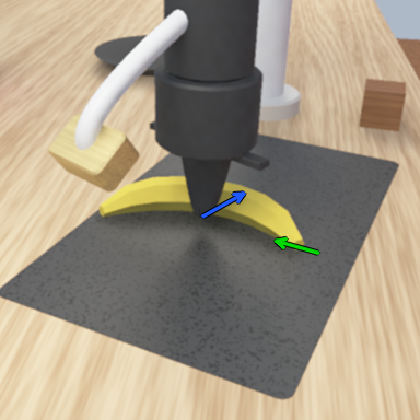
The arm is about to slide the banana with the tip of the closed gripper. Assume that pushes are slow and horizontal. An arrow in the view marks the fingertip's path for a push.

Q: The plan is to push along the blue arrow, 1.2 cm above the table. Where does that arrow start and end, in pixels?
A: From [203, 216] to [243, 193]

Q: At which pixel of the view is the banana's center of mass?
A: [206, 202]

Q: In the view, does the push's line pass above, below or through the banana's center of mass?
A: Below it

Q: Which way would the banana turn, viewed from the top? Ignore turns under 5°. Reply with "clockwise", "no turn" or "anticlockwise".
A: anticlockwise
